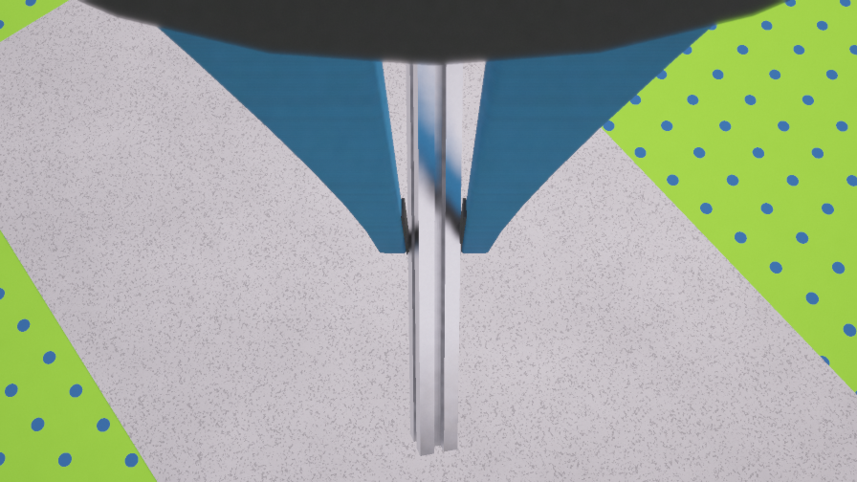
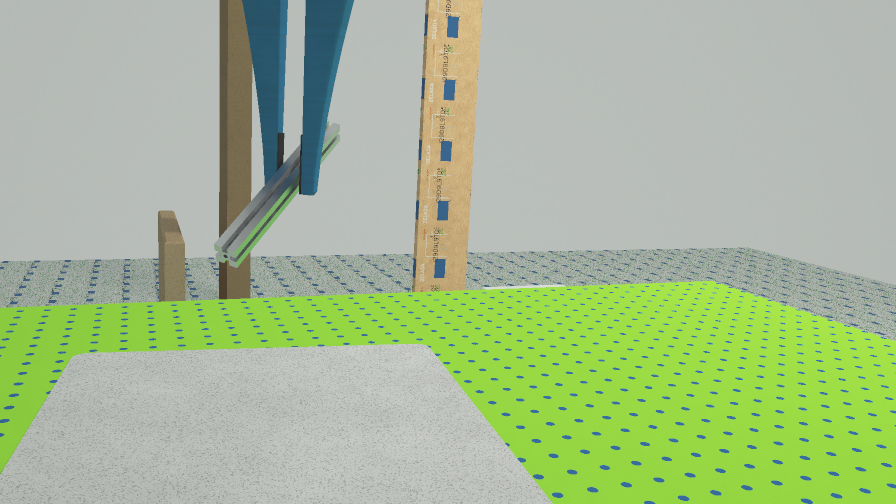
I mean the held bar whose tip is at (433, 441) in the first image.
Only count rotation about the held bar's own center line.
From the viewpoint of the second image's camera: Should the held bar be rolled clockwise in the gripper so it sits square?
No

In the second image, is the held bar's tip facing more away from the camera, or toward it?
Toward
